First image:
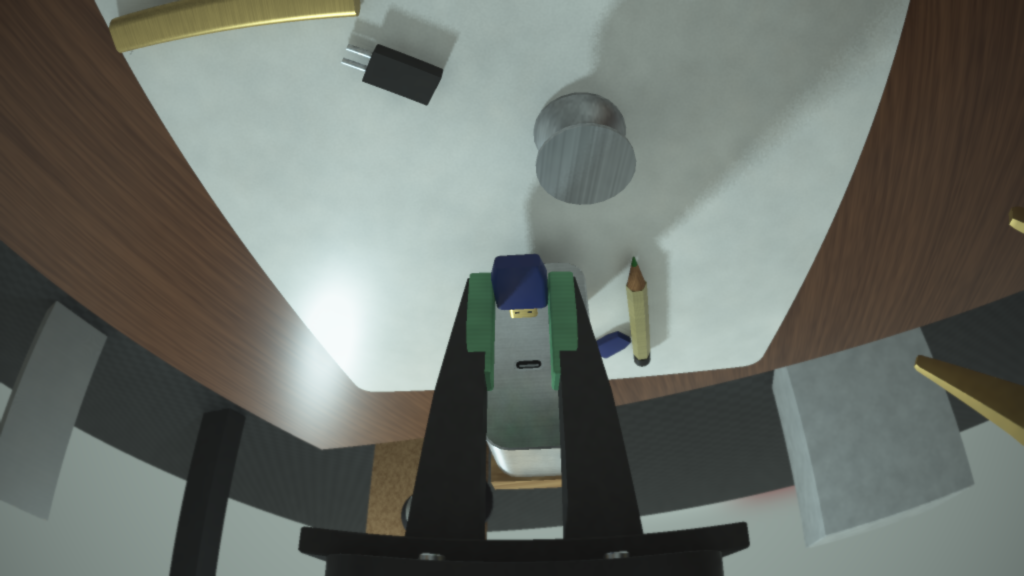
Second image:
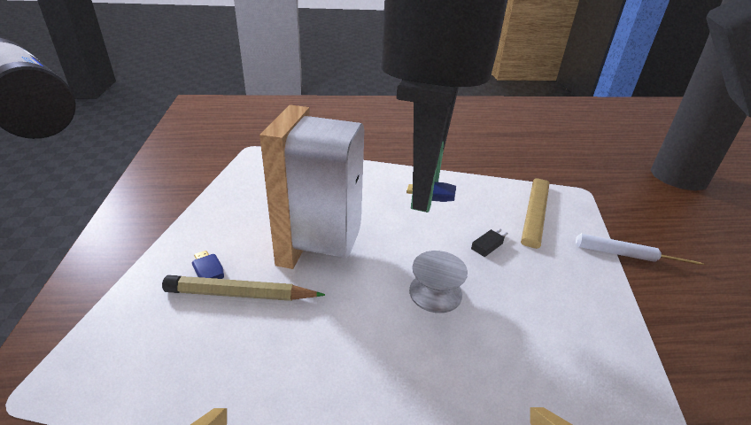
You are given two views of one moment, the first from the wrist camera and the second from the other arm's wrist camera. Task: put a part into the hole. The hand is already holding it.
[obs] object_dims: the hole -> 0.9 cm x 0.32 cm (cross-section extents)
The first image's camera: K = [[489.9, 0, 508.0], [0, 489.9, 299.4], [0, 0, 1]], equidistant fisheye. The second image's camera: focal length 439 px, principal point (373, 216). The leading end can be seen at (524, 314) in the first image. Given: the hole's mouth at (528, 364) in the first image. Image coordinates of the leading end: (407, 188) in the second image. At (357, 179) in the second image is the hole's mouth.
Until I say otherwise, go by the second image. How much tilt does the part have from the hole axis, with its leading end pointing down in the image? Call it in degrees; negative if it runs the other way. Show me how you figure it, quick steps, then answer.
Leading end at (407, 188)
20 mm back along its center line: (442, 192)
If it were straight, that would be at (442, 193)
The difference has a component of 1.9 px up in the image
At about 1.78 px/mm, that's 1.9 / 1.78 = 1.1 mm
Its tail end leans asin(1.1 / 20) = 3° that way, so its leading end points down in the image
Answer: 3
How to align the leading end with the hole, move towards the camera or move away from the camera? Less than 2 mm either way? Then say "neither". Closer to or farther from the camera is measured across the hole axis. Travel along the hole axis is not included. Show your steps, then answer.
The second image: leading end at (407, 188), hole at (357, 179)
The first image: leading end at (524, 314), hole at (528, 364)
Let g be the gap along the axis, d the offset away from the second image's camera, and s the offset downward in the second image
s ≈ 1.1 mm
In the second image it looks 29.2 mm out along the axis: 0.98 g + 0.19 d = 29.2
In the first image it looks 1.0 mm across the axis (right is positive): -0.78 d + 0.62 s = 1.0
Solving: g = 29.9 mm, d = -0.4 mm
Answer: neither
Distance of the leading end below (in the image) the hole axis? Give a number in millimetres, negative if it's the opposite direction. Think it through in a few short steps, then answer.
Leading end at (407, 188), hole at (357, 179)
Gap along the axis ≈ 29.9 mm
Pushed straight in, it lands at (356, 181)
Its miss has a component of 1.9 px down in the image
Scale that way ≈ 1.73 px/mm
Offset = 1.9 / 1.73 = 1.1 mm
Answer: 1.1
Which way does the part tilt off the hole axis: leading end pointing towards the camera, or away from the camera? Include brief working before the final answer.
If it were straight, the part would be seen about 85° from end-on
It's seen about 82° from end-on
Its tail end leans 85 - 82 = 3° towards the camera, so its leading end points away from the camera
Answer: away
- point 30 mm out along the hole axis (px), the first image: (521, 316)
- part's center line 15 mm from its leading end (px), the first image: (520, 286)
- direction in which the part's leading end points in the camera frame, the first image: [0.09, 0.53, 0.84]
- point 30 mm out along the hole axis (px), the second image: (408, 186)
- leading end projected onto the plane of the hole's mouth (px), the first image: (531, 362)
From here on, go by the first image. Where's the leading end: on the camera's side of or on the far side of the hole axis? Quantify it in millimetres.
far side, 0.7 mm
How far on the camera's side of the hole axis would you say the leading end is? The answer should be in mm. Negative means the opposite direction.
-0.7
